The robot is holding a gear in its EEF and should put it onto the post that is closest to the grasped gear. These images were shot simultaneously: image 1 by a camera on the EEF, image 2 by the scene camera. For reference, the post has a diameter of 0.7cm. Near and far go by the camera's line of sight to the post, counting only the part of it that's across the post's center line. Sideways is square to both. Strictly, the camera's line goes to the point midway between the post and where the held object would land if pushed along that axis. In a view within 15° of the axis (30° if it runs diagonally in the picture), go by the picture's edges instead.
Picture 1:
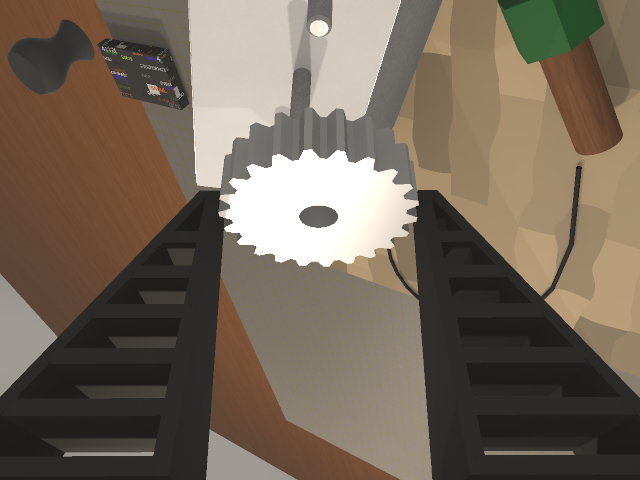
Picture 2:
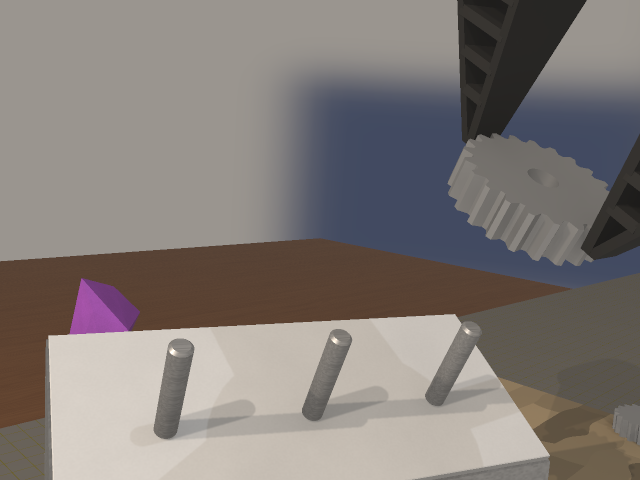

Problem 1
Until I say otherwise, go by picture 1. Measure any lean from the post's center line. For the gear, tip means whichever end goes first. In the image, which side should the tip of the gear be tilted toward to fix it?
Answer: Right

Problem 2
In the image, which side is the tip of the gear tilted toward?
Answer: Left

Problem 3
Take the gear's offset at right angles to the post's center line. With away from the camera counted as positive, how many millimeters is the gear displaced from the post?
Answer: 6.4 mm

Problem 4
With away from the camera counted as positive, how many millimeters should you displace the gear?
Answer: -6.4 mm

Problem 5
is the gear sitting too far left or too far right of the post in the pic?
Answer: too far right

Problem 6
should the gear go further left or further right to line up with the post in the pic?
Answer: further left
